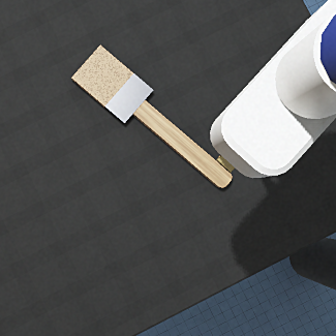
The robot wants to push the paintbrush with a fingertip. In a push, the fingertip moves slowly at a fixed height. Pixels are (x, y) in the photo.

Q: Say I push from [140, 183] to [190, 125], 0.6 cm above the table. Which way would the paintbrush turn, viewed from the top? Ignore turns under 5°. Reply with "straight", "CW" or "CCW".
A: CCW
